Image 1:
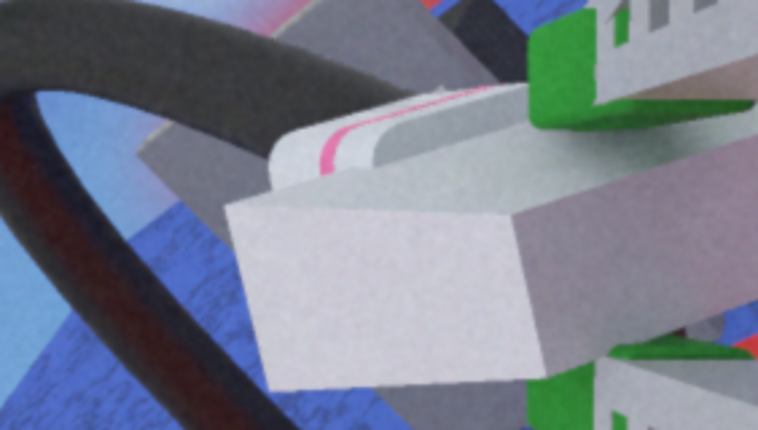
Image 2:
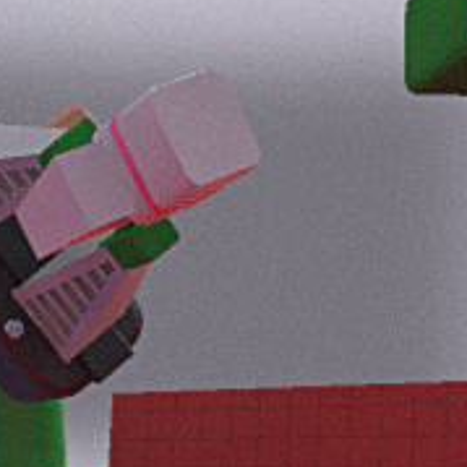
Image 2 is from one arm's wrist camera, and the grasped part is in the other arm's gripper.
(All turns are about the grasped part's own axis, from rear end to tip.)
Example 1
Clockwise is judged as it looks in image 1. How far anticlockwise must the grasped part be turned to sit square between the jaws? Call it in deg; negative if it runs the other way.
-16
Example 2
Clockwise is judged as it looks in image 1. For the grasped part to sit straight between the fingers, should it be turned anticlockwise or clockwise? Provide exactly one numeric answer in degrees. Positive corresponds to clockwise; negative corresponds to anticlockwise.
16
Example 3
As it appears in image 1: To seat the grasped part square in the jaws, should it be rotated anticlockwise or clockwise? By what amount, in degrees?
16 degrees clockwise
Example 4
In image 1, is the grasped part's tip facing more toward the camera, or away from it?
away
